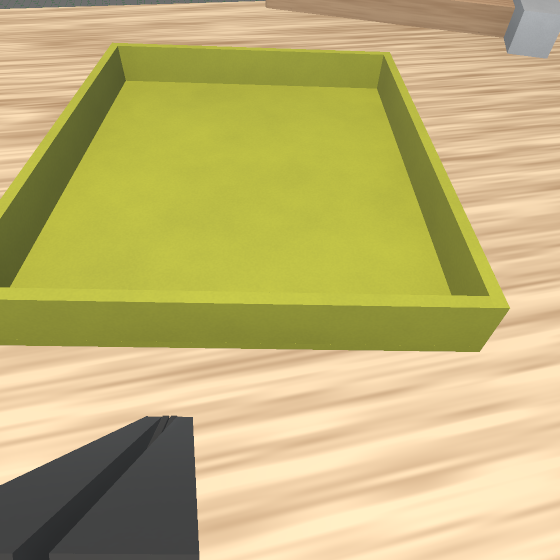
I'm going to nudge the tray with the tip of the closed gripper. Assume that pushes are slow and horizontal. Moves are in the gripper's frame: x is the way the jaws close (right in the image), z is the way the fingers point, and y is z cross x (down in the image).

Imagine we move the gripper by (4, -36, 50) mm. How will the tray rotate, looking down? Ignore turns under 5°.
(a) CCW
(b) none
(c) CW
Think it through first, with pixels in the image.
The push goes from (170, 424) to (217, 235).
In the image, it goes mostly up.
The center of mass is at (244, 164). Projected to the push's height, it's at (243, 145).
The push's line passes through the center of mass.
Pushing up, through the center of mass, slides it with almost no turn.
Answer: b

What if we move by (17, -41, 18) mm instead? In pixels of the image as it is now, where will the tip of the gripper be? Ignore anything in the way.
(252, 231)

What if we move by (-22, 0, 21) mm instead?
(108, 379)
